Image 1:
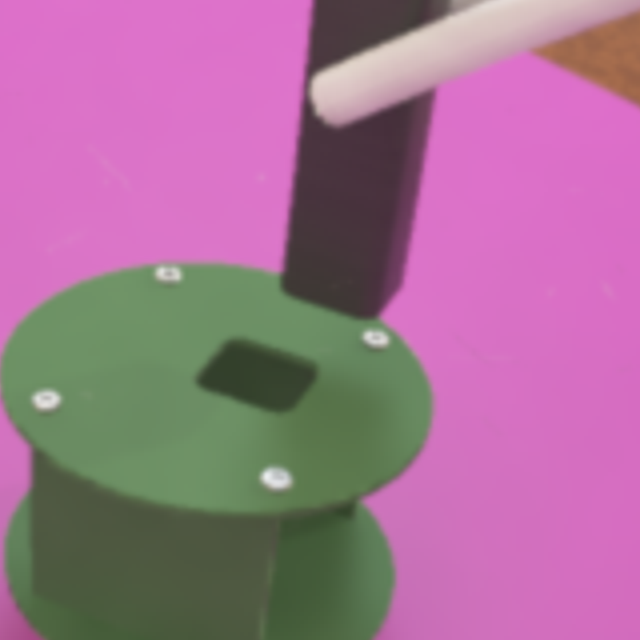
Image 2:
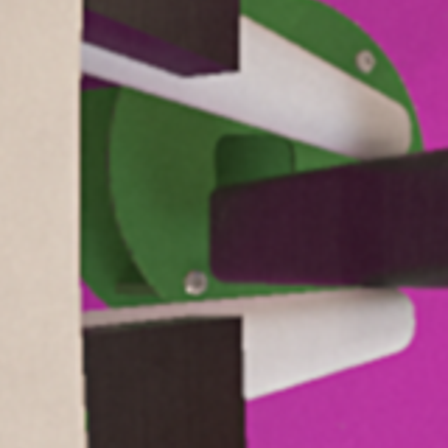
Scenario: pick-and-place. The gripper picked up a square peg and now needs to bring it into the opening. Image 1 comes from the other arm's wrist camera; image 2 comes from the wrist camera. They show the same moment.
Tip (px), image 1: (341, 286)
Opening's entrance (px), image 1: (258, 374)
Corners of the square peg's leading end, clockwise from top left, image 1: (313, 251), (405, 281), (371, 325), (276, 293)
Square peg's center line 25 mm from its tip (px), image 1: (357, 180)
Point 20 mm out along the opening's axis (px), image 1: (267, 293)
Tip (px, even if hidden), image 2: (251, 234)
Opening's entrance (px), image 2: (256, 178)
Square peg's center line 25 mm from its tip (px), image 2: (309, 230)
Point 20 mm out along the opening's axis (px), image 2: (297, 171)
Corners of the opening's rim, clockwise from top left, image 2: (214, 131), (294, 135), (296, 224), (216, 224)
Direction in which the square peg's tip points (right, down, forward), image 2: [-0.58, -0.01, 0.81]
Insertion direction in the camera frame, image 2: [-0.58, 0.00, 0.81]
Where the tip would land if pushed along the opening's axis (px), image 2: (216, 236)
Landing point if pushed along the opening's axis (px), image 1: (331, 358)
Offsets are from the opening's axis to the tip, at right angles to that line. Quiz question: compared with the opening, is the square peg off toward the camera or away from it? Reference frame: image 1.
Away from it
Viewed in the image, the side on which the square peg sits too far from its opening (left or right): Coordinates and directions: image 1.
Right
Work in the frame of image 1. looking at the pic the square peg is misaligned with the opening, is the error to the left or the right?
to the right
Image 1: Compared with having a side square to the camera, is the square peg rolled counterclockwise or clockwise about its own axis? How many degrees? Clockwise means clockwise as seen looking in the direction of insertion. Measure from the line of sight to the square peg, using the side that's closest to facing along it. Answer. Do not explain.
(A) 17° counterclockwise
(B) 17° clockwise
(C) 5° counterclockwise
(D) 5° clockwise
B
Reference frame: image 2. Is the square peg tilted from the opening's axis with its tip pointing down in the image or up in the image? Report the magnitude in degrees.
0°
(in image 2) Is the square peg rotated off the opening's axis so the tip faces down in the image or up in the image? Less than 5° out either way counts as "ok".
ok
